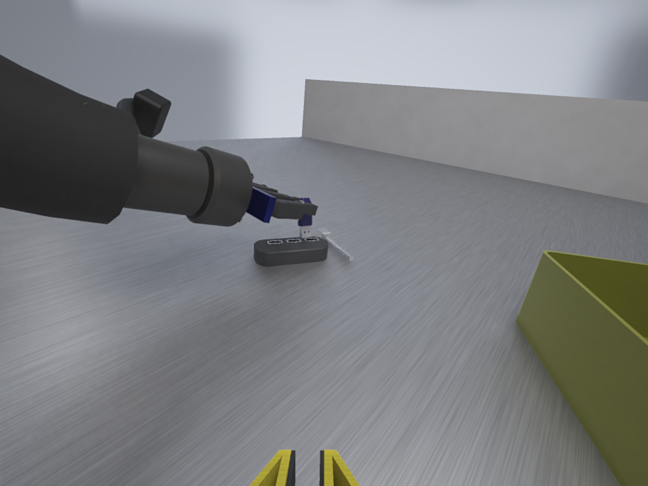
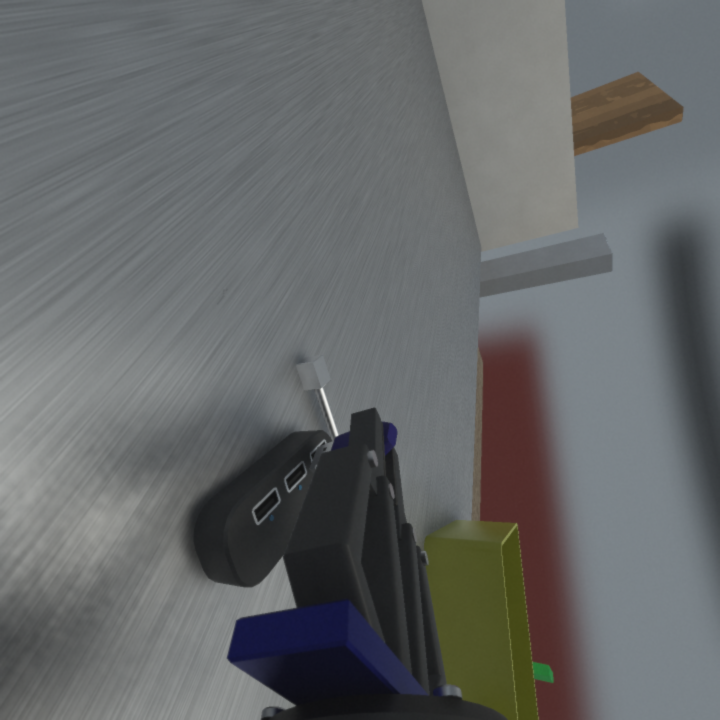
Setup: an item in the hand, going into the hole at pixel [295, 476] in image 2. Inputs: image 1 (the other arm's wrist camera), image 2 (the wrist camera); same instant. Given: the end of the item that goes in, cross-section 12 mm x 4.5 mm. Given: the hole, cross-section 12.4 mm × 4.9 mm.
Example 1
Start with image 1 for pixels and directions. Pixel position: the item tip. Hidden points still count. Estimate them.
[305, 237]
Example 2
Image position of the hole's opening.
[293, 240]
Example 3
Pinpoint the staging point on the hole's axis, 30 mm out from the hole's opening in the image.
[295, 212]
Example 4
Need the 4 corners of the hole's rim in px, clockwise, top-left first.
[287, 240], [298, 239], [300, 241], [288, 242]
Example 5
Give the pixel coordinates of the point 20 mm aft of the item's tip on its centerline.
[305, 217]
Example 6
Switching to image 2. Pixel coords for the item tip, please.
[316, 460]
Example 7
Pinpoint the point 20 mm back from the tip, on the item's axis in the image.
[352, 448]
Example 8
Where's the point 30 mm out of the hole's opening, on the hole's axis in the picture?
[361, 476]
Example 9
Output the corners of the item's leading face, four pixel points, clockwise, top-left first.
[317, 446], [323, 453], [315, 475], [308, 469]
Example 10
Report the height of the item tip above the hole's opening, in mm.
2.7
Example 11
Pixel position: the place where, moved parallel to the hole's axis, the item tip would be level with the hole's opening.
[311, 460]
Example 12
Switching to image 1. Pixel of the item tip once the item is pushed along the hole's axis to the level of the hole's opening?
[305, 239]
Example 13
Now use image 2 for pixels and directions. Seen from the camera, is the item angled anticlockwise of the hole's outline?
Yes
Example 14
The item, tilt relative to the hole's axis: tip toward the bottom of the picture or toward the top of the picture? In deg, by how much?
13° down
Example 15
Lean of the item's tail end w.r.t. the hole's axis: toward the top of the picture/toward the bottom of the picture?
up
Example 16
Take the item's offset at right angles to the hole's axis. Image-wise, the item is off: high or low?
High
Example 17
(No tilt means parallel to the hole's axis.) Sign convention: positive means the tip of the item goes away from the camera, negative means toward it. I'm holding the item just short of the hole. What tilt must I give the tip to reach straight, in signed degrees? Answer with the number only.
-8
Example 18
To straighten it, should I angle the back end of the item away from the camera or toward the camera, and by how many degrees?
Away from the camera, 8 degrees
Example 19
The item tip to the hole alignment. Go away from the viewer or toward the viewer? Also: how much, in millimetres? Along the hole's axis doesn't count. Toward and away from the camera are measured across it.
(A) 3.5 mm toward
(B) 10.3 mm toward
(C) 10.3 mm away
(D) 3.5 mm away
B
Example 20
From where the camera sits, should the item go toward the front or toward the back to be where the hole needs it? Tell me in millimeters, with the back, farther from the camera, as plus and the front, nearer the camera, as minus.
-10.3 mm
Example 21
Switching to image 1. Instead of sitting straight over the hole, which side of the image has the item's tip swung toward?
Right
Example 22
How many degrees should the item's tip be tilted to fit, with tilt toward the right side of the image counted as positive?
-5°
